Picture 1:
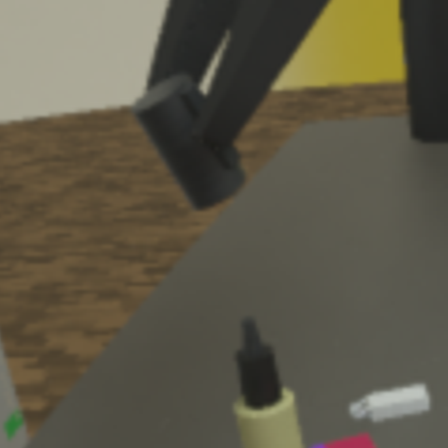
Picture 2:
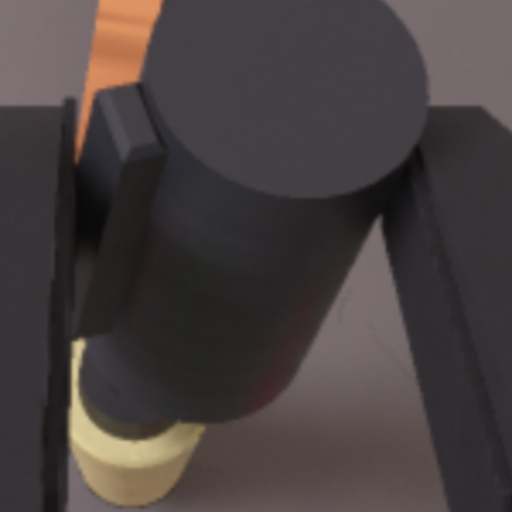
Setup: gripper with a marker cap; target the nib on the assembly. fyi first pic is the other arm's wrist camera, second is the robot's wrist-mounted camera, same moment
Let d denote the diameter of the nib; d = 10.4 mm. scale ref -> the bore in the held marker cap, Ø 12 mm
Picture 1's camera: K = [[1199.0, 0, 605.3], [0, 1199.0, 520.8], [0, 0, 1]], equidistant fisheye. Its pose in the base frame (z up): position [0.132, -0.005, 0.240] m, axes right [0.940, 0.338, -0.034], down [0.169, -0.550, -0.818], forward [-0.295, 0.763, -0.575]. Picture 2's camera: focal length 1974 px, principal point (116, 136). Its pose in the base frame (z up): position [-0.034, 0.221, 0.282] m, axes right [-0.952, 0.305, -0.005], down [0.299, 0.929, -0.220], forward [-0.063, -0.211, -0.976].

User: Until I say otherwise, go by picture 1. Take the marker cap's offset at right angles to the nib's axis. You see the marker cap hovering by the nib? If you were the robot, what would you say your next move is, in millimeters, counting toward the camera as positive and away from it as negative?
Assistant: +3.6 mm
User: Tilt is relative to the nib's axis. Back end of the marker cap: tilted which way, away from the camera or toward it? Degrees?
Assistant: Toward the camera, 3°
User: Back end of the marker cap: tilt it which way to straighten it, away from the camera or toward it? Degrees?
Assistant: Away from the camera, 3°
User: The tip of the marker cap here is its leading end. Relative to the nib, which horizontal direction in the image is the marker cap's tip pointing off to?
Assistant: Right
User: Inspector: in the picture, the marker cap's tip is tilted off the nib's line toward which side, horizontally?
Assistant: Right
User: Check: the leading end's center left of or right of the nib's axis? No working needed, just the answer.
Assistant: left
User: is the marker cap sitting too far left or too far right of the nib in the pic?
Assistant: too far left
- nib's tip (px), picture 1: (247, 319)
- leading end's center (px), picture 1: (220, 191)
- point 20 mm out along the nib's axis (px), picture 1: (233, 243)
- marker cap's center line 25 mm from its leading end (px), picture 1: (166, 105)
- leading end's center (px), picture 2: (193, 317)
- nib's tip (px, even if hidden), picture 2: (135, 356)
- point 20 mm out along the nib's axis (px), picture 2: (137, 324)
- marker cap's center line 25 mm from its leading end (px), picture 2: (274, 111)
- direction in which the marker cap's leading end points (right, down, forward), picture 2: [-0.14, 0.52, 0.84]
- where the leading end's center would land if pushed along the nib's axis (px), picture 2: (179, 369)
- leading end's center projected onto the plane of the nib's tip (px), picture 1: (242, 314)
